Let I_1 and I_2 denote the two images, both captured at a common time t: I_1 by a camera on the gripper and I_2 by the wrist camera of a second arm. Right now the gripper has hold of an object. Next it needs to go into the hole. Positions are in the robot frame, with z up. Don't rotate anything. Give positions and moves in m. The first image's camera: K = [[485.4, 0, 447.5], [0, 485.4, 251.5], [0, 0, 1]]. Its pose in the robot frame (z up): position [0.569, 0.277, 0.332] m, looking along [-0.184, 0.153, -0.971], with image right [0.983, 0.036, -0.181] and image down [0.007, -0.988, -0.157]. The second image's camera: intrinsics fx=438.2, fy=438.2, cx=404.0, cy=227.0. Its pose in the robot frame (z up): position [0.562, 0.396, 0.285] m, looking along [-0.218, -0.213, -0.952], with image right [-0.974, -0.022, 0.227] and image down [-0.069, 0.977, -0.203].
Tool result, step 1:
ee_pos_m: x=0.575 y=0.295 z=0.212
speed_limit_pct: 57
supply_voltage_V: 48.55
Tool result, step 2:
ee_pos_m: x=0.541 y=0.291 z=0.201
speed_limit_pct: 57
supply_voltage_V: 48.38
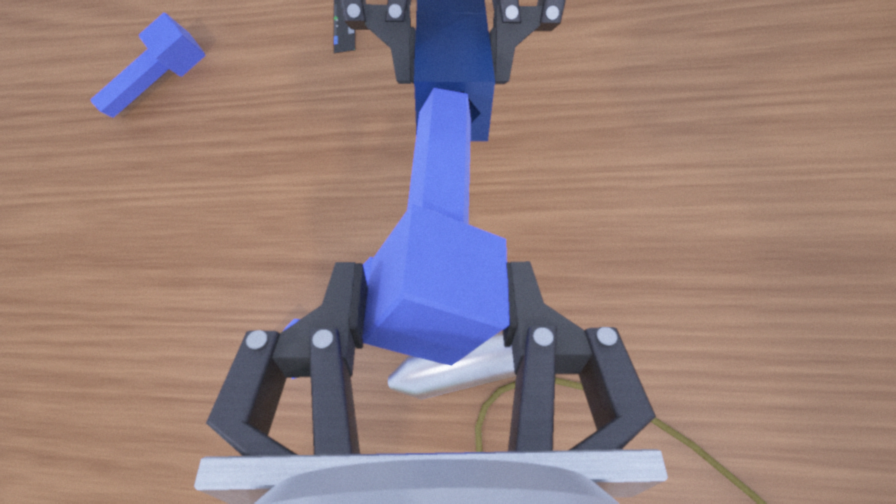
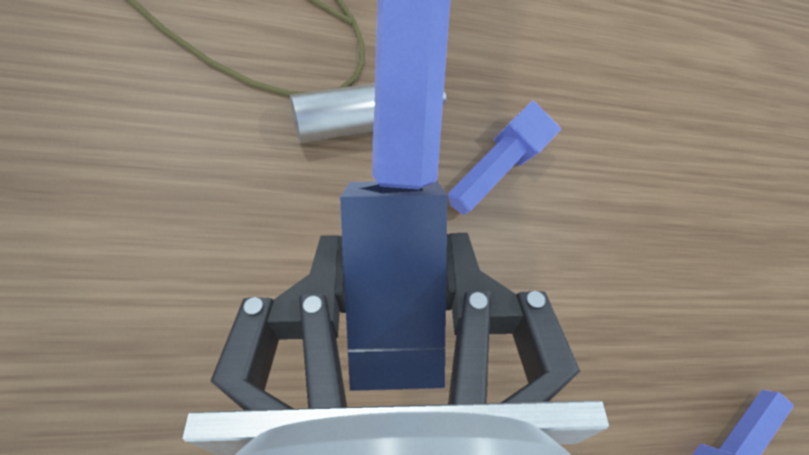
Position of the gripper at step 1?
x=0.575 y=0.295 z=0.212
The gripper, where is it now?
x=0.541 y=0.291 z=0.201
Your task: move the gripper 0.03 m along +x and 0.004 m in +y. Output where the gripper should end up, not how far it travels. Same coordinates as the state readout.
x=0.571 y=0.295 z=0.201
